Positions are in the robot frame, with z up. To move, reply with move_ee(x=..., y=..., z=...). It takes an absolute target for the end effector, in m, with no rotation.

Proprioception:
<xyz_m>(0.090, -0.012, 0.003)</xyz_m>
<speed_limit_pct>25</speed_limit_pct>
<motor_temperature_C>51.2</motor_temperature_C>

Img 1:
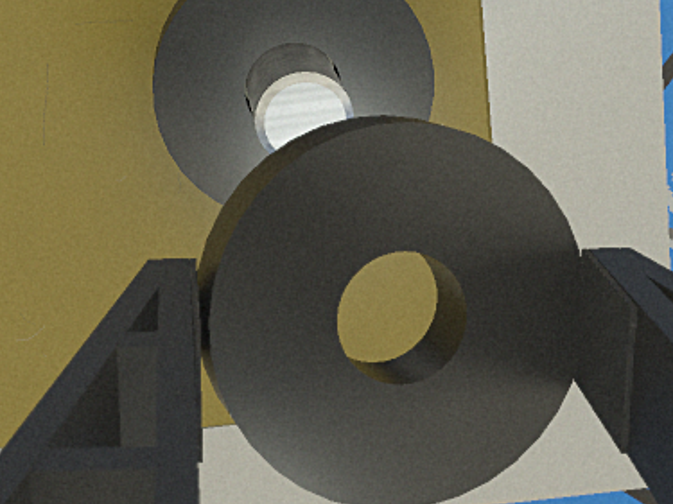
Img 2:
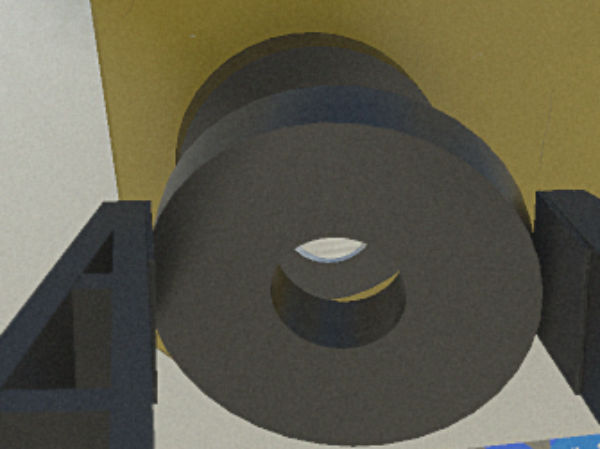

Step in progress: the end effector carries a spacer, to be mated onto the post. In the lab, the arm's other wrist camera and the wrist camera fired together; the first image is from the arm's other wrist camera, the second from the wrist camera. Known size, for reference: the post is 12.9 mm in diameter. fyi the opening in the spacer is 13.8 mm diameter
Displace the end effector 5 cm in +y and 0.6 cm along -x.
move_ee(x=0.084, y=0.038, z=0.003)
